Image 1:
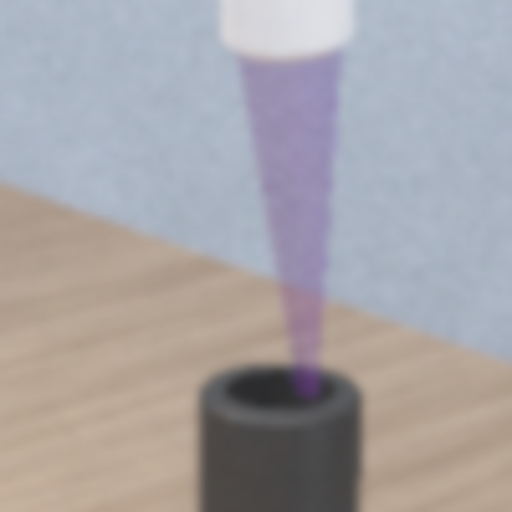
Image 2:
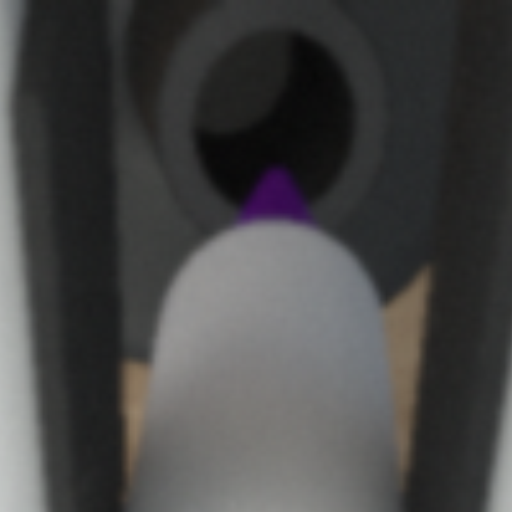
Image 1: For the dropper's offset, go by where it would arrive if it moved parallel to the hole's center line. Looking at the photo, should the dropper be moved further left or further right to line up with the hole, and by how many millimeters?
Further left, 3.1 mm

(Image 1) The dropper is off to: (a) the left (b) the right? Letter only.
b

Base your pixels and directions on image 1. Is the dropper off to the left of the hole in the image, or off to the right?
It's off to the right.

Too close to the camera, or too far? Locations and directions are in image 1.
Too close.

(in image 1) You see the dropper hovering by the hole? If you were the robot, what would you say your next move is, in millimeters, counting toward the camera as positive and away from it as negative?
-2.7 mm

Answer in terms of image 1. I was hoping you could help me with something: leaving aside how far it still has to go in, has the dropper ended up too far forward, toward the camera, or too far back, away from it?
forward

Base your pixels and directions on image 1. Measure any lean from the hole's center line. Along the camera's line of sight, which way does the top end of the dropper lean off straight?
Toward the camera

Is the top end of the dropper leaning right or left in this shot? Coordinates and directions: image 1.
Left.
